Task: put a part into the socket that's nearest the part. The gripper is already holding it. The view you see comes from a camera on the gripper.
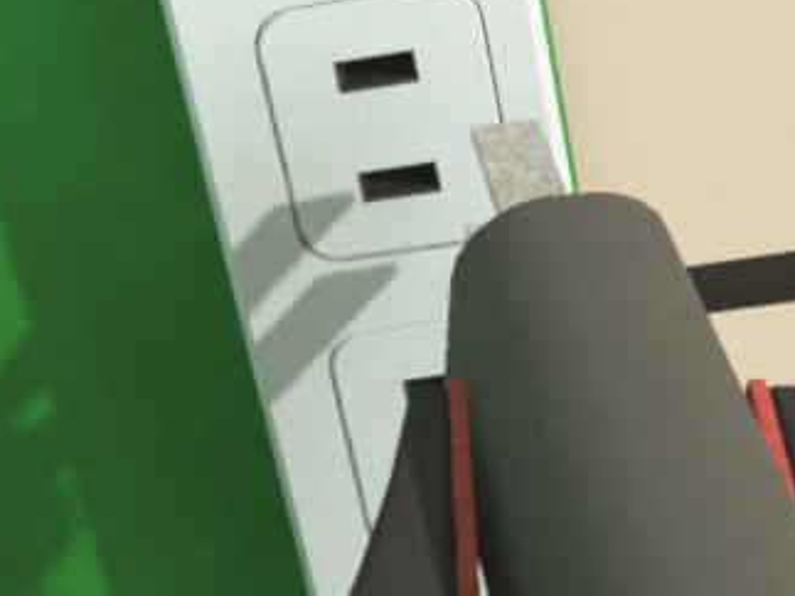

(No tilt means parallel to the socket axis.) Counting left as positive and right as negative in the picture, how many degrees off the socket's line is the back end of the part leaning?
-12°
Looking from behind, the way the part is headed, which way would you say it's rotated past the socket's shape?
Clockwise.
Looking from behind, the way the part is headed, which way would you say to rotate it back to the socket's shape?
Counterclockwise.
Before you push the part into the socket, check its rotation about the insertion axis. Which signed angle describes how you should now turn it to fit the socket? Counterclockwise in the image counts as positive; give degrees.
+11°
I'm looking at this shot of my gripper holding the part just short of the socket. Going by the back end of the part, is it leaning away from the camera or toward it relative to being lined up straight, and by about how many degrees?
Away from the camera, 16°
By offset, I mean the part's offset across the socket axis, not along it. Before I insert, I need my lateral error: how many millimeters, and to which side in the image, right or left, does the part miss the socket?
11.0 mm, right
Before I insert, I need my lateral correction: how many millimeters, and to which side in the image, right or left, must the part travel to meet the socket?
11.0 mm, left
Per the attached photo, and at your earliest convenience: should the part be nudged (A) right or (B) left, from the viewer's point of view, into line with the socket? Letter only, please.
B
